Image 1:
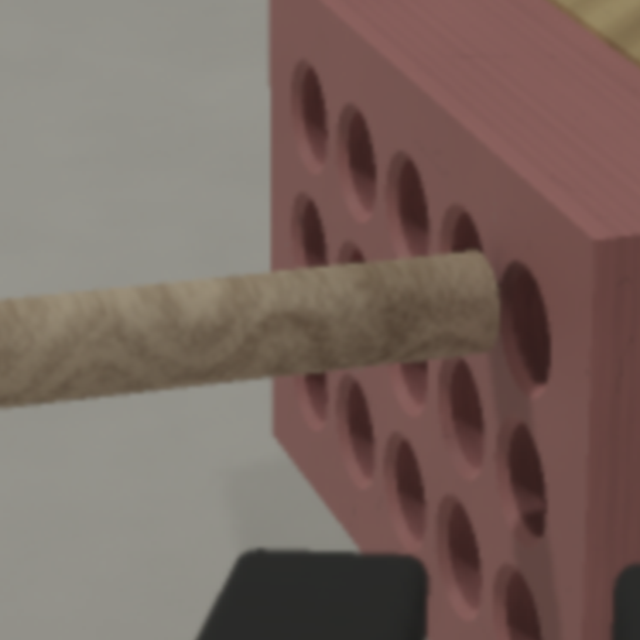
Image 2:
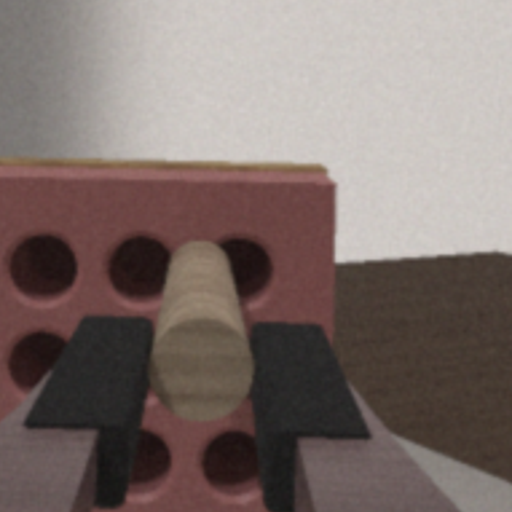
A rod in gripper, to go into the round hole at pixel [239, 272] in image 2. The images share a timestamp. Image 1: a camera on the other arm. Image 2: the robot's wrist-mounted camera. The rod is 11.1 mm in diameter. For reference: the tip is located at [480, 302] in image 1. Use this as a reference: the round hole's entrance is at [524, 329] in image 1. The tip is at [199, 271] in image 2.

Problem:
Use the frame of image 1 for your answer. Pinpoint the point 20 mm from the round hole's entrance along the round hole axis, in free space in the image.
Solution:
[345, 355]
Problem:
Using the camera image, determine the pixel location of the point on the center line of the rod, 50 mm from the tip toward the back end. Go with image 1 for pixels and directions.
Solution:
[22, 351]
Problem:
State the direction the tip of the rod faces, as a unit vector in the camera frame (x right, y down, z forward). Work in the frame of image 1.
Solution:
[0.91, -0.08, 0.42]
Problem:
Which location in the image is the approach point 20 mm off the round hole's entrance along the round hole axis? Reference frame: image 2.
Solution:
[242, 291]
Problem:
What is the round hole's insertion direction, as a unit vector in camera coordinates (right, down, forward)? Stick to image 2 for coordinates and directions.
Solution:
[-0.03, -0.06, 1.00]
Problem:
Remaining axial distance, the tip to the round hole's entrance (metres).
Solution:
0.0022 m
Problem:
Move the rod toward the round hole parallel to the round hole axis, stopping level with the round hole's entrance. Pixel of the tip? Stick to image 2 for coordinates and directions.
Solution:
[199, 269]
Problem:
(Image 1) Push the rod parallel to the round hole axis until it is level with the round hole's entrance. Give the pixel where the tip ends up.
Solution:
[498, 299]
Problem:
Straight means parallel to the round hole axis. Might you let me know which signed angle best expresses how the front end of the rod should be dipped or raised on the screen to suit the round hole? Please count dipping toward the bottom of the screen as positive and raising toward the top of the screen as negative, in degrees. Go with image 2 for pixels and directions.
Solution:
-2°
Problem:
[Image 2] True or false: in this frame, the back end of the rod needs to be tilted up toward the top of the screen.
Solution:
False
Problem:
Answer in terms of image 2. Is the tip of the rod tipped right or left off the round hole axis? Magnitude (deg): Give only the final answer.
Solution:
Left, 1°
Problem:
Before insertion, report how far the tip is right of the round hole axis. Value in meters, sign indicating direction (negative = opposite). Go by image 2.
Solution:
-0.0073
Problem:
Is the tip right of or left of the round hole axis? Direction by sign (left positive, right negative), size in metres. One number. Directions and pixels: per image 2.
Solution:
0.0073
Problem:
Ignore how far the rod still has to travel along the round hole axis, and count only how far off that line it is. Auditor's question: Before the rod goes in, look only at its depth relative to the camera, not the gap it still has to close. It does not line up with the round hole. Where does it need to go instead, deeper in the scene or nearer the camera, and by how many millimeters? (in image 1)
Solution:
Nearer the camera, 6.5 mm
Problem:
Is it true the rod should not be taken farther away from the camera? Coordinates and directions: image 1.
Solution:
Yes
